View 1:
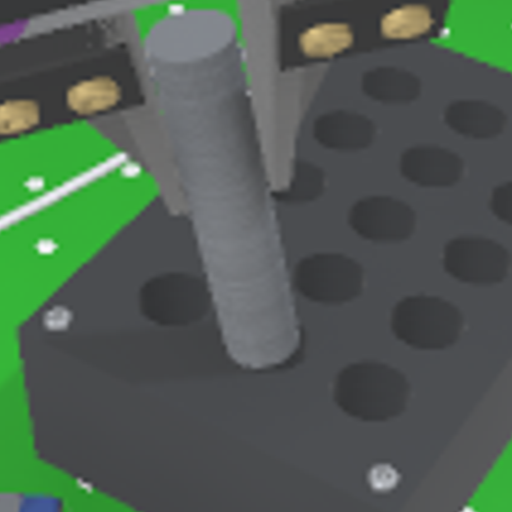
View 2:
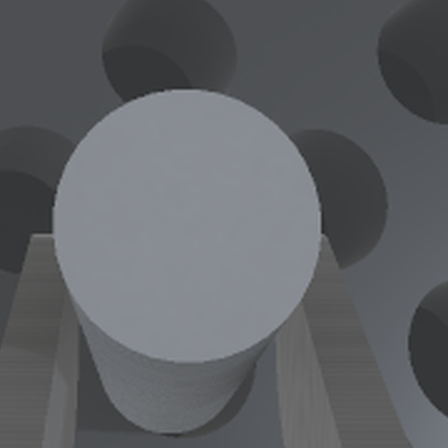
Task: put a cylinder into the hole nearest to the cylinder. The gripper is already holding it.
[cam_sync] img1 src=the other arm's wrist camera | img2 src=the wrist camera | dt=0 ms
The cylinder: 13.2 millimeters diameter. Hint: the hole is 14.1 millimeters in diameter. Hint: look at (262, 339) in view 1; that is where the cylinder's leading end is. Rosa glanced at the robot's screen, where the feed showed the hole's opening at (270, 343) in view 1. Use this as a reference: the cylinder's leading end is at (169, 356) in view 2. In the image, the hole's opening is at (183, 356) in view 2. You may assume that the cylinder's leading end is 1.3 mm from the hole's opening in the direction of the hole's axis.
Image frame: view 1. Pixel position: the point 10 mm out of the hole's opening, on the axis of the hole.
(272, 303)
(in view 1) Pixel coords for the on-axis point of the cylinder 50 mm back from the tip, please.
(212, 126)
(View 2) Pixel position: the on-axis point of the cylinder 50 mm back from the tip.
(180, 275)
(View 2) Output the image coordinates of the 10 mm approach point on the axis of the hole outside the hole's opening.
(206, 345)
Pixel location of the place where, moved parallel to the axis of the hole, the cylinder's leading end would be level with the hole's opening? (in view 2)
(166, 358)
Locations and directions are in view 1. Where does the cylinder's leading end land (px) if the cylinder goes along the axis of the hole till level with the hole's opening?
(262, 344)
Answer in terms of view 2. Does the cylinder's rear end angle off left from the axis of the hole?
yes
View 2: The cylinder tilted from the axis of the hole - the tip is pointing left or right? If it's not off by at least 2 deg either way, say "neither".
right
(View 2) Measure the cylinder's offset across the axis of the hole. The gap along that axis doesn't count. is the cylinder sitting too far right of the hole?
no
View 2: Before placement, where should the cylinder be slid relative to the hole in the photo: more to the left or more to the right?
It should be slid more to the right.
